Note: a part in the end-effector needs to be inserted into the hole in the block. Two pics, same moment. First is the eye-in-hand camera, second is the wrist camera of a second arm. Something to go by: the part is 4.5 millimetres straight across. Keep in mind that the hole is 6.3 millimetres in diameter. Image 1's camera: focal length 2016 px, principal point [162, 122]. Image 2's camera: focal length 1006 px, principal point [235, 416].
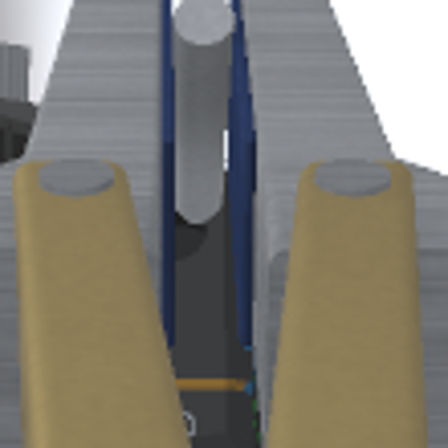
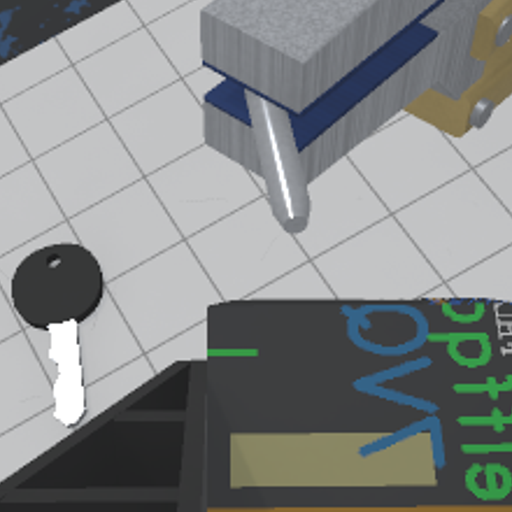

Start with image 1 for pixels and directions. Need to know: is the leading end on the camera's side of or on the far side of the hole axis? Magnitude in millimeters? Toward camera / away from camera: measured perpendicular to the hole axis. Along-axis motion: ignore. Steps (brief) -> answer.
Image 1: leading end at [196, 209], hole at [175, 229]
Image 2: leading end at [295, 225], hole at [276, 326]
Let g be the gap along the axis, d the offset away from image 1's camera, and s the offset to the right in image 1
s ≈ 2.4 mm
In image 1 it looks 1.3 mm out along the axis: 0.28 g + 0.96 d - 0.02 s = 1.3
In image 2 it looks 11.2 mm out along the axis: 0.82 g + 0.14 d - 0.55 s = 11.2
Solving: g = 15.8 mm, d = -3.2 mm
So: 3.2 mm to the camera's side
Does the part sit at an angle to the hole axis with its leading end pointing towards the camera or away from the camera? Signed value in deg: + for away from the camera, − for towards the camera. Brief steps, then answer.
If it were straight, the part would be seen about 17° from end-on
It's seen about 24° from end-on
Its tail end leans 24 - 17 = 7° away from the camera, so its leading end points towards the camera
So: -7
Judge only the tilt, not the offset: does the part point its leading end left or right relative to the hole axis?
Left
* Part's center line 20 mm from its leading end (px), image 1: [200, 107]
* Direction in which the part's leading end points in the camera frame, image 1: [0.00, 0.45, 0.89]
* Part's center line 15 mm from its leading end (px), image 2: [273, 134]
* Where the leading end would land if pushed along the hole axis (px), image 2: [301, 343]
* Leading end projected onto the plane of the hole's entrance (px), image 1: [205, 255]
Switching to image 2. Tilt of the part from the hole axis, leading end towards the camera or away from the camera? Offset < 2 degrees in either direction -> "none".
Towards
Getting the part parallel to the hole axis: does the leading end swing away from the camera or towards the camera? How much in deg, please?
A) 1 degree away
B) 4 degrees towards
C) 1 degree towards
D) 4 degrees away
D
